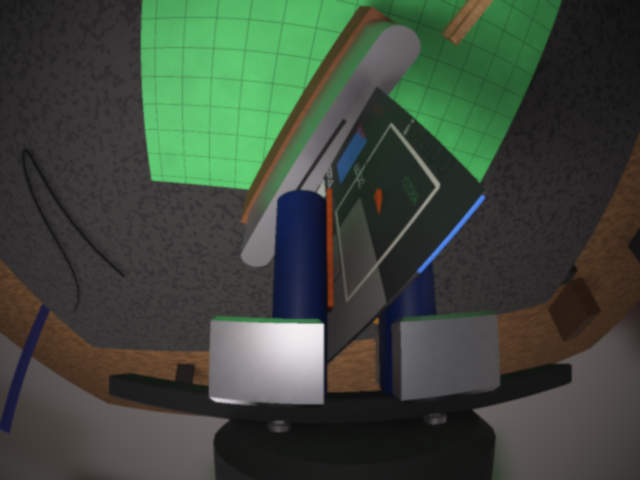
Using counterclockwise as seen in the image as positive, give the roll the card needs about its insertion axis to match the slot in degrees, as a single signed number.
-4
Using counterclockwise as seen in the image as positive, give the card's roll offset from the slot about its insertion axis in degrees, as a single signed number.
4
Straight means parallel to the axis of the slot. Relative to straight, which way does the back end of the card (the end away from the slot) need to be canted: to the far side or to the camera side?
Far side
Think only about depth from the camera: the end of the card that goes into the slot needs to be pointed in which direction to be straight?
Toward the camera
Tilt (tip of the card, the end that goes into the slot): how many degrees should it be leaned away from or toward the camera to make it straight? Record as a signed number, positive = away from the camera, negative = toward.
-7°
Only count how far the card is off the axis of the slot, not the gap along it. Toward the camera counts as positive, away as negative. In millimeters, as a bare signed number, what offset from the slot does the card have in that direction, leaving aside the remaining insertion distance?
14
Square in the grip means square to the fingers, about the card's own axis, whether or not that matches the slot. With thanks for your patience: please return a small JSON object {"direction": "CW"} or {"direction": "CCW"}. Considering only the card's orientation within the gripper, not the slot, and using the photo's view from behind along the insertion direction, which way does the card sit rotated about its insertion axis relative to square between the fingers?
{"direction": "CW"}
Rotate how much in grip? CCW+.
+27°
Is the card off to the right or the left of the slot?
It's off to the right.
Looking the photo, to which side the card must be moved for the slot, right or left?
Left
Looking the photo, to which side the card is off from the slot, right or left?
Right
